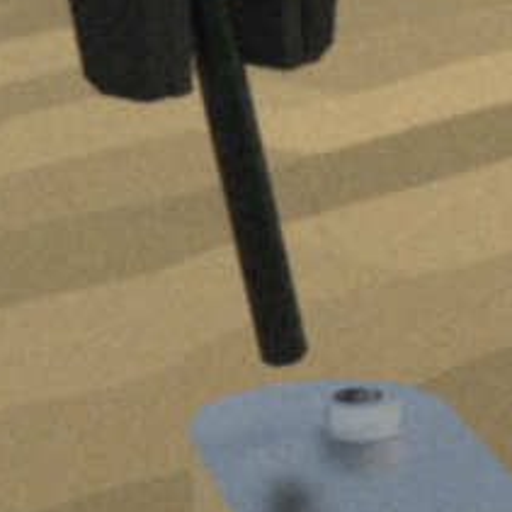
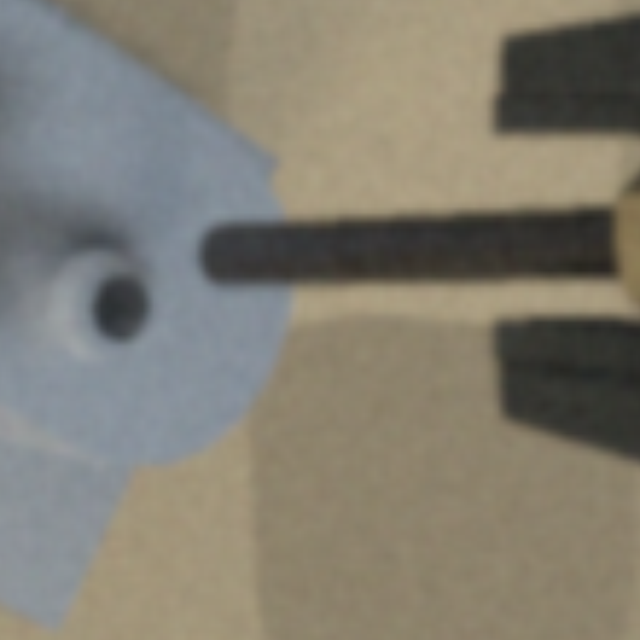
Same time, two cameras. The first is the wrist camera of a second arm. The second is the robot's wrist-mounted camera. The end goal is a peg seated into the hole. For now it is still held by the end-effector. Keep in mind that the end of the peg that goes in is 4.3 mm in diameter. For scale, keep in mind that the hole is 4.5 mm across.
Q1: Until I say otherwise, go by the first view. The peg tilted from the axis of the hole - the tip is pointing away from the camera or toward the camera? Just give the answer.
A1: toward
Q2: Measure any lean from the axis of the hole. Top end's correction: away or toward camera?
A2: toward
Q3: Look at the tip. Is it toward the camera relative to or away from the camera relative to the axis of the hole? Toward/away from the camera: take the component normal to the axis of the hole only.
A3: away
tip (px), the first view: (286, 361)
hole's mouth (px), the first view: (357, 395)
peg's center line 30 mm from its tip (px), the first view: (212, 33)
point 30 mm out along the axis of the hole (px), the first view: (340, 61)
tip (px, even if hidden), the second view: (216, 255)
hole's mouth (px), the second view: (120, 307)
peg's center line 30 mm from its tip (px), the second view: (596, 242)
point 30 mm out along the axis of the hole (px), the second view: (420, 347)
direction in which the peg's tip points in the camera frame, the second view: [-0.56, 0.07, 0.83]
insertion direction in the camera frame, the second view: [-0.42, 0.00, 0.91]
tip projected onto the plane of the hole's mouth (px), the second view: (190, 253)
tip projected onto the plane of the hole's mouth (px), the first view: (287, 393)
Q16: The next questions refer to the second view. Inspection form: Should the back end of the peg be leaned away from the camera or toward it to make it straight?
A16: The back end should be leaned 8° toward the camera.
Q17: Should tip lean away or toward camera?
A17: away
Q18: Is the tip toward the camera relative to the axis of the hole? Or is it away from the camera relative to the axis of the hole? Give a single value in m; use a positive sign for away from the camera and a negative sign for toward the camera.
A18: 0.0049
